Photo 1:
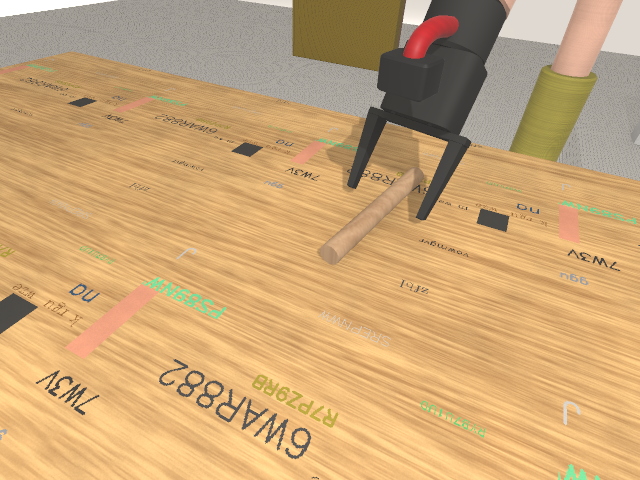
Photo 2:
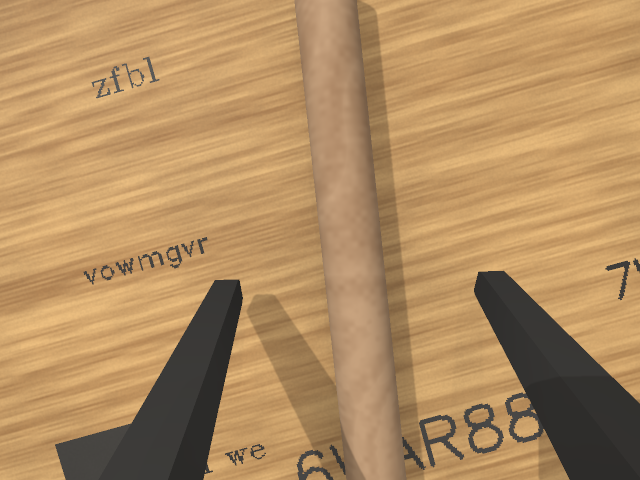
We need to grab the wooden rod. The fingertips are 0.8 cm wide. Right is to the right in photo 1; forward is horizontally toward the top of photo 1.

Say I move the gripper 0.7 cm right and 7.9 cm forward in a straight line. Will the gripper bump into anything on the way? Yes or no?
Yes
